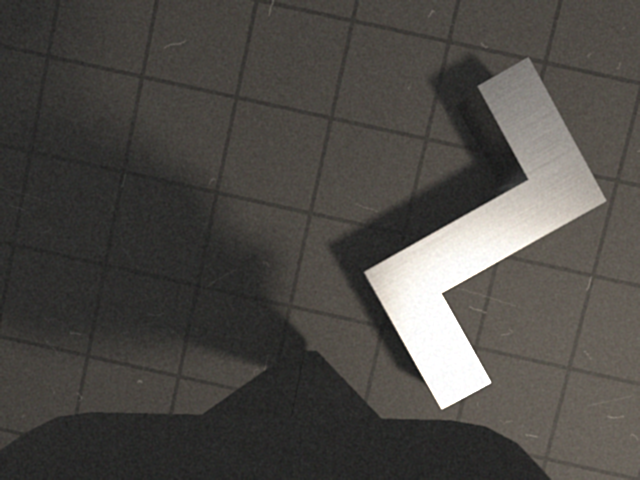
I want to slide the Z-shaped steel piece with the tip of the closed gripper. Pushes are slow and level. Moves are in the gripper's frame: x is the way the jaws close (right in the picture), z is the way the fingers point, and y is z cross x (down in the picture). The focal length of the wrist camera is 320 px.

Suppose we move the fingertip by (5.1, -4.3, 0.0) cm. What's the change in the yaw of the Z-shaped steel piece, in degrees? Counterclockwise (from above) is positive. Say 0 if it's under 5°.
0
